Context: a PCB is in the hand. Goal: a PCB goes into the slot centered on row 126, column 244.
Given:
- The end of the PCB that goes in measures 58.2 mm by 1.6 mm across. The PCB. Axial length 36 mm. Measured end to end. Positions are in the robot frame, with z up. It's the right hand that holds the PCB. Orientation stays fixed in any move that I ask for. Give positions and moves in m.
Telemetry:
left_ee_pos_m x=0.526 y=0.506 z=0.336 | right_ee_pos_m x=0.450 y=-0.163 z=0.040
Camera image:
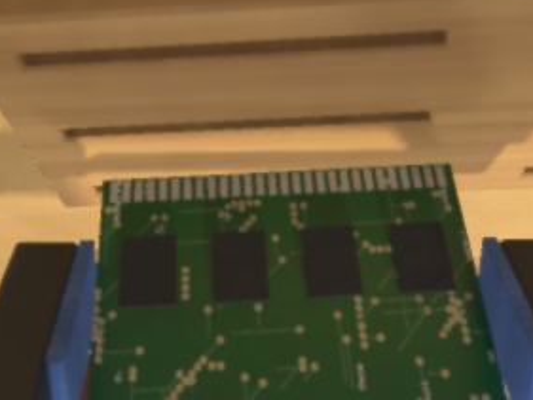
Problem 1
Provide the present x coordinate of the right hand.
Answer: 0.450

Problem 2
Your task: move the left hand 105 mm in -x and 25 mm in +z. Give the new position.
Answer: x=0.421 y=0.506 z=0.361
